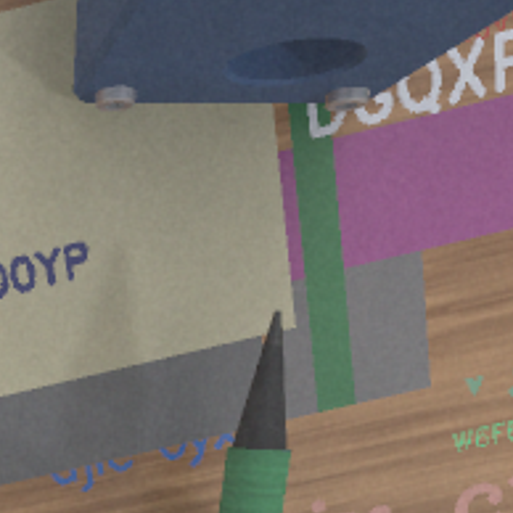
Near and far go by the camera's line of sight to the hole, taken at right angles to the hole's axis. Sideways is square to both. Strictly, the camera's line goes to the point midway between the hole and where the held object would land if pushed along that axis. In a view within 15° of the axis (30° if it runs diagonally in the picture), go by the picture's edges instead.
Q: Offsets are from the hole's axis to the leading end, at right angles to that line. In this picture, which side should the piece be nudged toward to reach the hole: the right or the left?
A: It should be nudged toward the left.
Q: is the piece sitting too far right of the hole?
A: yes
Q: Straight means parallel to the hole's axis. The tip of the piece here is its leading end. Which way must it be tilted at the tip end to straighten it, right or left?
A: left
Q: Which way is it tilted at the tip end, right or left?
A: right
